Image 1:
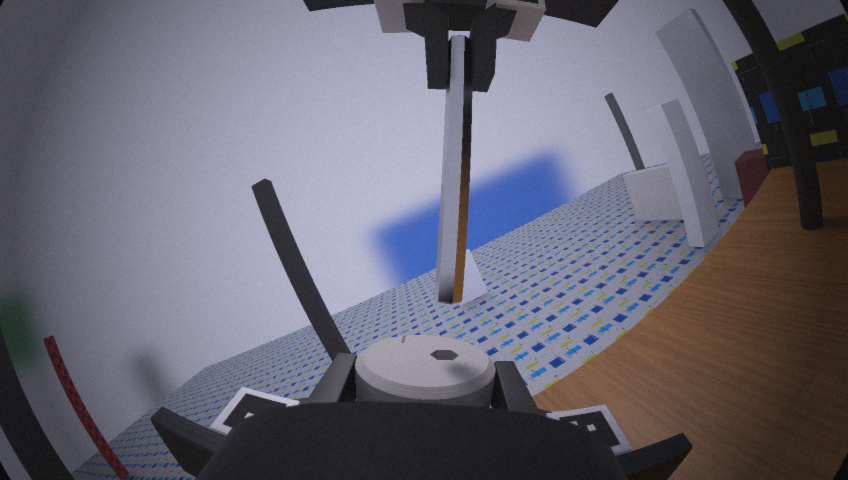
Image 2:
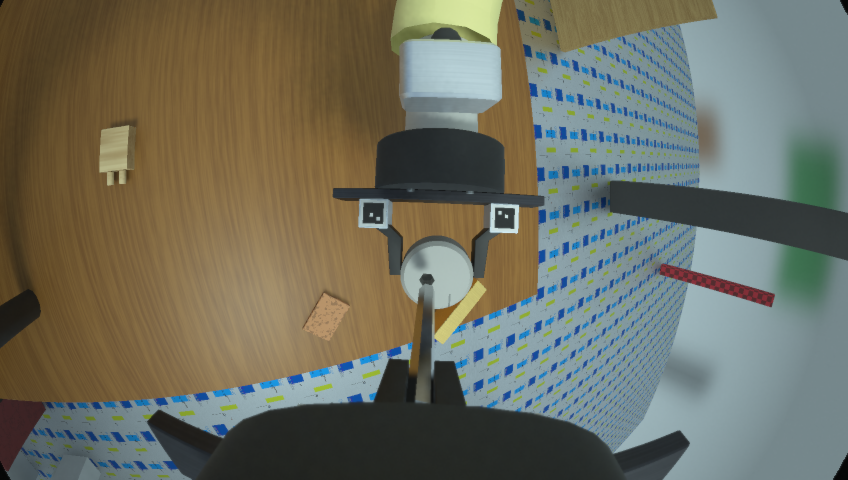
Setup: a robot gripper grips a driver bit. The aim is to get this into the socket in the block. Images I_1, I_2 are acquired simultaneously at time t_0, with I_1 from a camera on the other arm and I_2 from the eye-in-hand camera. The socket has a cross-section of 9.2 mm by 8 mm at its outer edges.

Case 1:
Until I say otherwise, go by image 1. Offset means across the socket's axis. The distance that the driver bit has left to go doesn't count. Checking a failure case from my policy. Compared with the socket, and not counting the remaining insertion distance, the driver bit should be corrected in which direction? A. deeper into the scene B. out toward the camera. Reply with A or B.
A
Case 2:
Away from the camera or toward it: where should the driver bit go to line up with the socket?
Away from it
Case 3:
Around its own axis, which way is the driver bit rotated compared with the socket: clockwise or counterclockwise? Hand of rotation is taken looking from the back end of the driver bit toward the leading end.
clockwise
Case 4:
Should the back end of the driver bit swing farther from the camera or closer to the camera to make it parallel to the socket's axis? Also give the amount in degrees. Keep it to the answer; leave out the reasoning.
0 degrees
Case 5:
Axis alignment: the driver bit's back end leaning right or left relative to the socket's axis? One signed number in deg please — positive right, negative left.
1
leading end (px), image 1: [447, 301]
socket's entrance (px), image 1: [444, 354]
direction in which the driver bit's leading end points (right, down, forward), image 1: [-0.06, 1.00, 0.02]
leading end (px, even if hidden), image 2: [427, 290]
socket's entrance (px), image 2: [426, 280]
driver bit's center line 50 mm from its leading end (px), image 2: [423, 343]
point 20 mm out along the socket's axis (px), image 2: [426, 294]
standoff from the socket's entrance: 1.79 cm
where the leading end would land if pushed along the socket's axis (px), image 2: [427, 278]
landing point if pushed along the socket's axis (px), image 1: [444, 356]
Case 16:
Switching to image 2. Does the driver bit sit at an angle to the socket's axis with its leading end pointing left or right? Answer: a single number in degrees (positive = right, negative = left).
1
